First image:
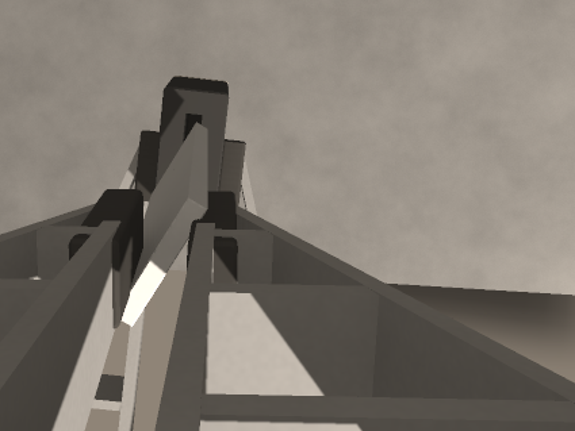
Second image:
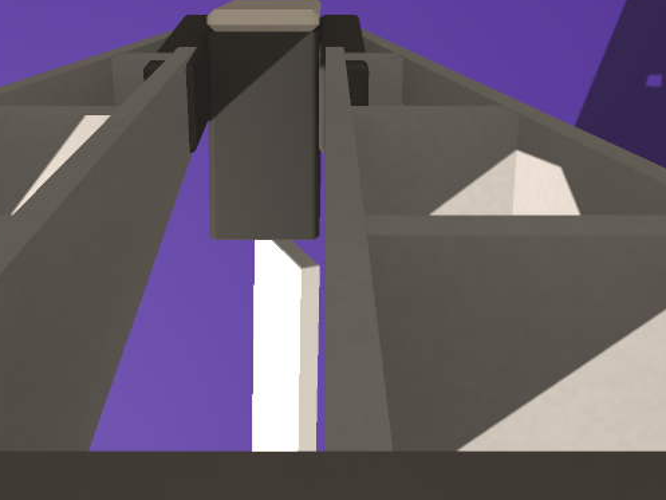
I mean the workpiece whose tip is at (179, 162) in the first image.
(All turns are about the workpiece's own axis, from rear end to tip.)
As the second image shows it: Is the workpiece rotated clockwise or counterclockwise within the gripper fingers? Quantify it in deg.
30.9° counterclockwise
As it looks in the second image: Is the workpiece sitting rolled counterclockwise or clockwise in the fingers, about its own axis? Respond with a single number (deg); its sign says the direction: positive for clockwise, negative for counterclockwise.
-30.9
